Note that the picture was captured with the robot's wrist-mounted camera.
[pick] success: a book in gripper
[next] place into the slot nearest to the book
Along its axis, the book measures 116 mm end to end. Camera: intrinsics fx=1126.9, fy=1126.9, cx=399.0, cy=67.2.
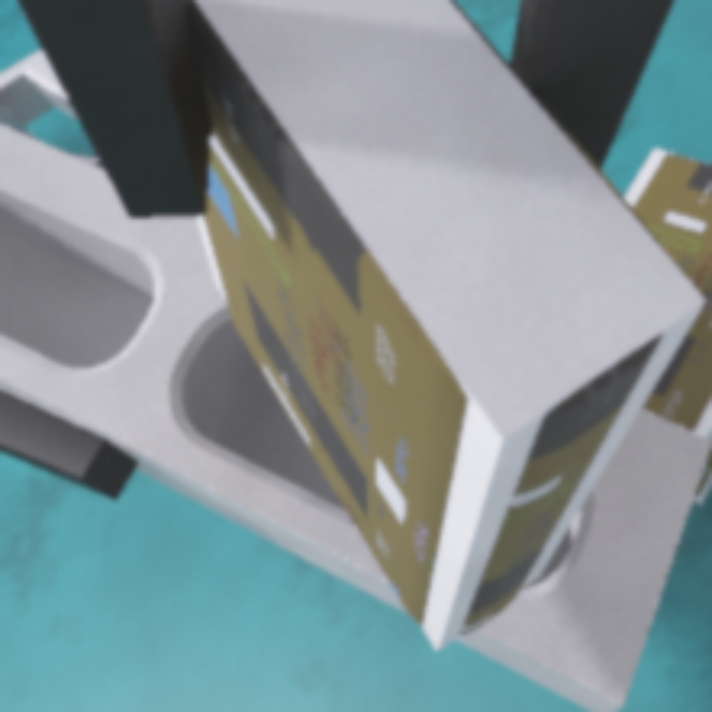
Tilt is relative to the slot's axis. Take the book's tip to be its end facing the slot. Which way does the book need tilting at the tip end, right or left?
Right

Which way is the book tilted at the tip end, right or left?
Left

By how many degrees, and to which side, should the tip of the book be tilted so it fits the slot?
5° to the right

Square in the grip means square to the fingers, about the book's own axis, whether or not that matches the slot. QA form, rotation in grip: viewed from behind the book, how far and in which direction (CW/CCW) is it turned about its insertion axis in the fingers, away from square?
31° CCW

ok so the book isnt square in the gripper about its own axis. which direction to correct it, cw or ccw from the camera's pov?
cw

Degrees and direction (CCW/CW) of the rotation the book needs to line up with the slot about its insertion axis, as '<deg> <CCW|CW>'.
31 CCW

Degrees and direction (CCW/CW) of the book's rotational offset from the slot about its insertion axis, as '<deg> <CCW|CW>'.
31 CW
